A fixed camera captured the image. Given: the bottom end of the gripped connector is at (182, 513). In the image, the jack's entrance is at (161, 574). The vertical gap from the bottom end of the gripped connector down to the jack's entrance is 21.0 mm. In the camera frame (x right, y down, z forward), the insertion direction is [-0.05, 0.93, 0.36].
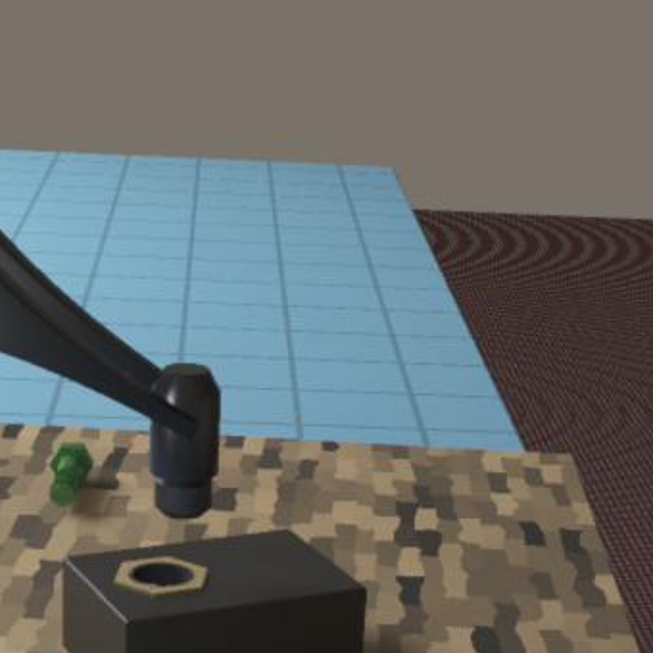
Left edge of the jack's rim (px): (132, 573)
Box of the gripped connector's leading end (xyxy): [162, 506, 202, 519]
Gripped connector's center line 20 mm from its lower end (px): (184, 452)
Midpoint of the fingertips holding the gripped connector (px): (194, 417)
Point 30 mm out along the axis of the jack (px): (163, 486)
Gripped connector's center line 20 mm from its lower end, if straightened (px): (184, 453)
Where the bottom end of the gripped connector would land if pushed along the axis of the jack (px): (181, 574)

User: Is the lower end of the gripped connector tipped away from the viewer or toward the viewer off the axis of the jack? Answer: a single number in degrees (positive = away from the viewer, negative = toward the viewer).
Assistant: -1

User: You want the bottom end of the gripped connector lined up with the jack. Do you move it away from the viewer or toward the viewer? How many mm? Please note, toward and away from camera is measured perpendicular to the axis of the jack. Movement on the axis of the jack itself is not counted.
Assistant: 0.5 mm toward

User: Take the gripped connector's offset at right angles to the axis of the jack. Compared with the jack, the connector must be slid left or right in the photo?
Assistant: Left

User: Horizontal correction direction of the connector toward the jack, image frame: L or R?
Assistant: L
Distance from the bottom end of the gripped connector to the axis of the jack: 6.4 mm
